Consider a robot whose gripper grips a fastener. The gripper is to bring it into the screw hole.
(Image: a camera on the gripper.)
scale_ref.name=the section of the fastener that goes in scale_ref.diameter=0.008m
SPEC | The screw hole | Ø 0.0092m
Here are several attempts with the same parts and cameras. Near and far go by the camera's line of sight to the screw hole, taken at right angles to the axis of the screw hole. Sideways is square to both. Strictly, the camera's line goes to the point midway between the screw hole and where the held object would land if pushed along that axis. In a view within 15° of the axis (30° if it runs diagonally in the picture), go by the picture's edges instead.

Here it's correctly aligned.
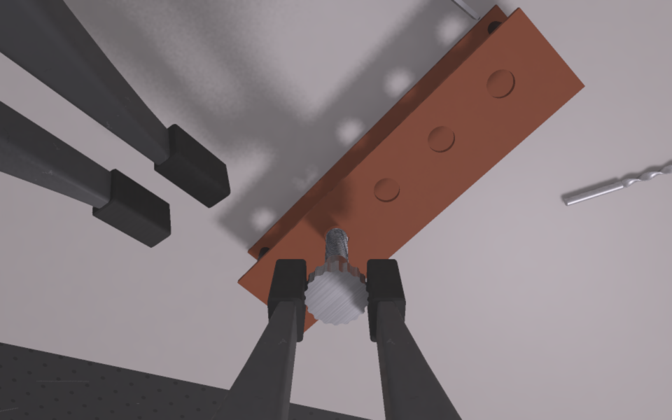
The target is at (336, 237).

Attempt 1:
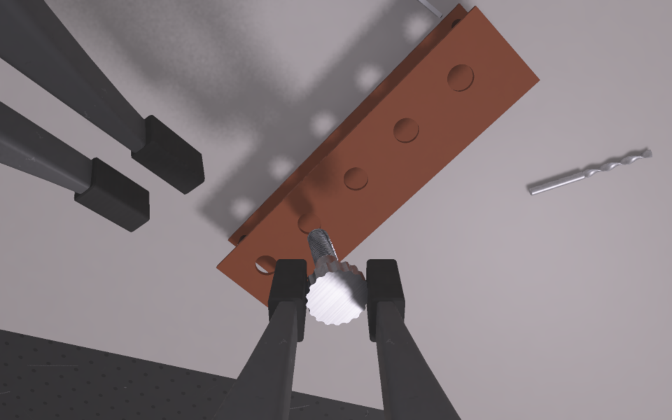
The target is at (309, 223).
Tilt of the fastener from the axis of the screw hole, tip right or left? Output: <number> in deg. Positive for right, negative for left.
-10

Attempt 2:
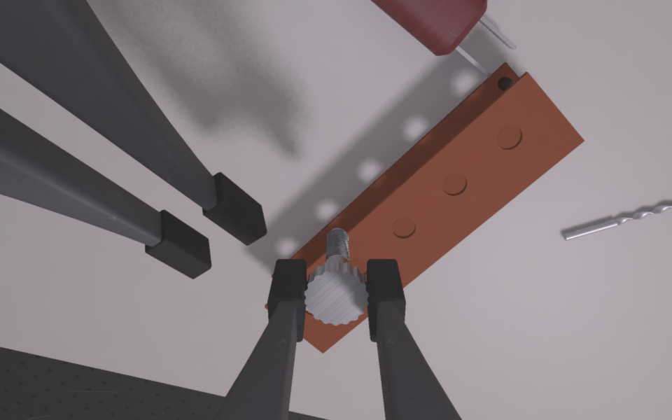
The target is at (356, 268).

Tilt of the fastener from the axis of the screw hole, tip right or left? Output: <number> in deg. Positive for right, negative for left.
1

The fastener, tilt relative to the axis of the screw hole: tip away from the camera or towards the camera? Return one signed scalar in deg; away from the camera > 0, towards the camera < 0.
0

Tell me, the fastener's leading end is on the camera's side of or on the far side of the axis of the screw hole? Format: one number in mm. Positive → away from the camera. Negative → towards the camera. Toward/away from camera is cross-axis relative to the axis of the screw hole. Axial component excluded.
-20.2

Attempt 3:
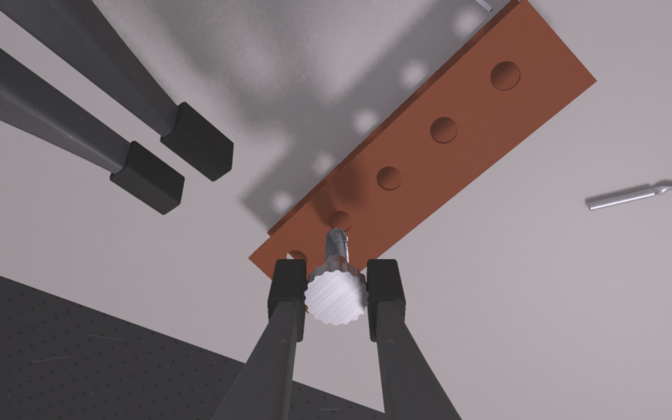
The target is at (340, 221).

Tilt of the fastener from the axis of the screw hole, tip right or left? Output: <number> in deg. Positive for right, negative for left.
-10

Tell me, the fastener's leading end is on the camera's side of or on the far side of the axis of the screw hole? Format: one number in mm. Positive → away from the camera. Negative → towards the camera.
2.6

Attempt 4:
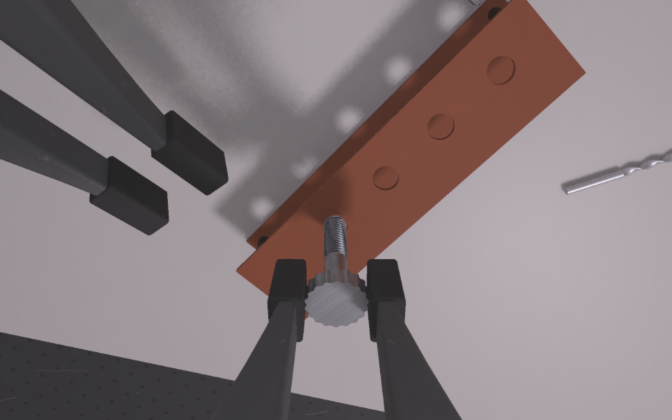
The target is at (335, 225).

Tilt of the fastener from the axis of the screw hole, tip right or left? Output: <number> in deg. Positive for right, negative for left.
-1

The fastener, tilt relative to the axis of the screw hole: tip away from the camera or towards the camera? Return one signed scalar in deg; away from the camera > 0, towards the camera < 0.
-11

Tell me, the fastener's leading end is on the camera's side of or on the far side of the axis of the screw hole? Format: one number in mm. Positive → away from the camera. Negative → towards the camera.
-1.6

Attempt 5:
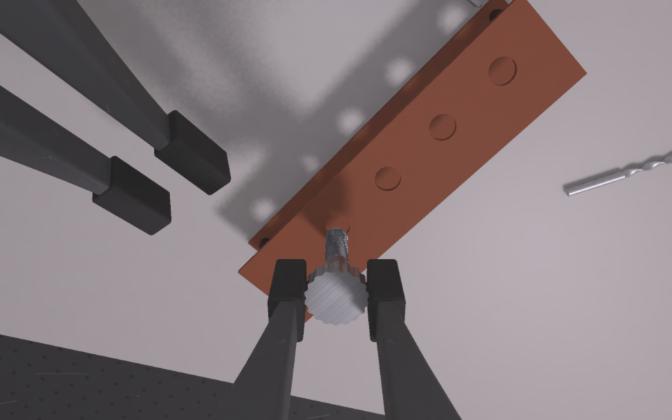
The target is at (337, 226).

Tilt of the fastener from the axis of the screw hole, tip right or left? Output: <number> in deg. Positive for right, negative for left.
0

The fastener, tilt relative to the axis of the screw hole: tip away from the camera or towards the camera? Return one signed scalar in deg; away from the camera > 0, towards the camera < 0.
-1

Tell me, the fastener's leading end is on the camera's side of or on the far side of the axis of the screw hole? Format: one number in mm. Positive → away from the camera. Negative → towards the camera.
3.6

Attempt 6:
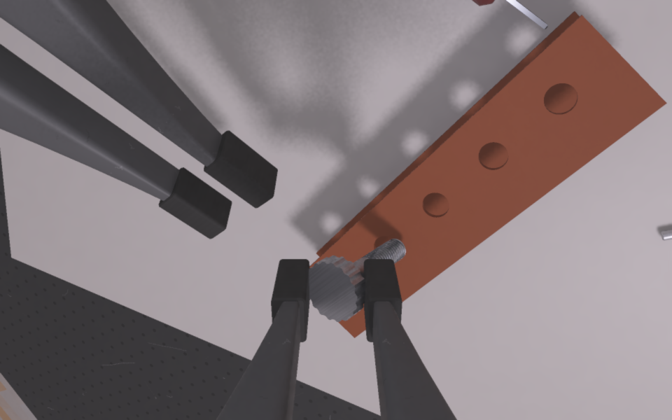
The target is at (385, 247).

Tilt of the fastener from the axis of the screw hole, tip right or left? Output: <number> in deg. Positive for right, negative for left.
17

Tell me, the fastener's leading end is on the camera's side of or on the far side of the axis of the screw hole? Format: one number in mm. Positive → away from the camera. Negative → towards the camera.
-3.5
